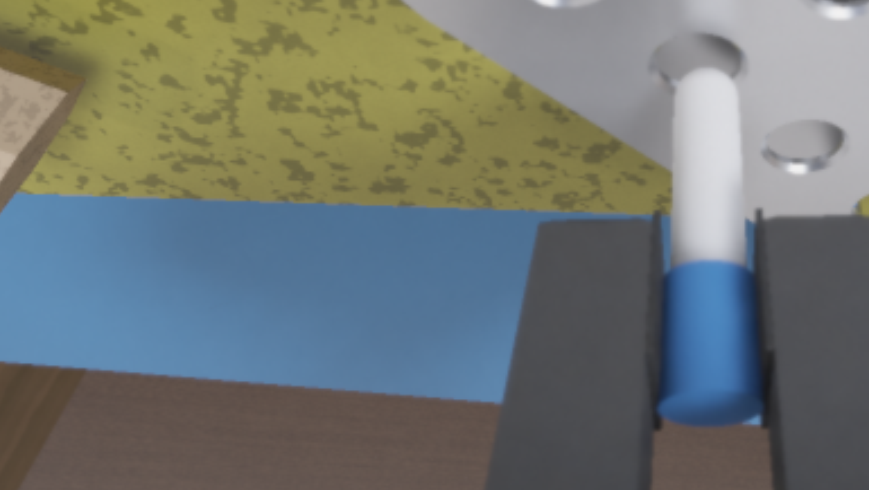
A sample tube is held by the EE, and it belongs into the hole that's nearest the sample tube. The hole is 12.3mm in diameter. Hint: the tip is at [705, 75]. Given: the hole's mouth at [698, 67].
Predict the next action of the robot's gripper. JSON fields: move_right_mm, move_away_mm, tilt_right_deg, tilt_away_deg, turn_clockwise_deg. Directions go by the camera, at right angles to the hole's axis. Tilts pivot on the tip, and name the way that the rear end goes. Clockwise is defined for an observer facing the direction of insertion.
{"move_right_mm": -1.0, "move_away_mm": 0.1, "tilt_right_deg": 0, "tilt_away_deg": 0, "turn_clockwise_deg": 0}
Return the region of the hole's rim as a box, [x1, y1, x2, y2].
[654, 37, 742, 95]
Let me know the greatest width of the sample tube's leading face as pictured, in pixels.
28
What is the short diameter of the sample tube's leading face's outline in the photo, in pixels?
18
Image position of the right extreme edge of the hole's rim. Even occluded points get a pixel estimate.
[742, 67]
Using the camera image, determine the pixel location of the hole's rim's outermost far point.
[698, 95]
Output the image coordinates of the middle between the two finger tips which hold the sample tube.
[708, 252]
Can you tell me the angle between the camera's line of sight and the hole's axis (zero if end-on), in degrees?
48.9
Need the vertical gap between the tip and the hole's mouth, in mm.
2
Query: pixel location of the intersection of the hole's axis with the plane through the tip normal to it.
[698, 76]
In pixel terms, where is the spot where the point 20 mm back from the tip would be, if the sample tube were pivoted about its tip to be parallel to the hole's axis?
[707, 205]
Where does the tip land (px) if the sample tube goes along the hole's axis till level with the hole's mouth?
[705, 67]
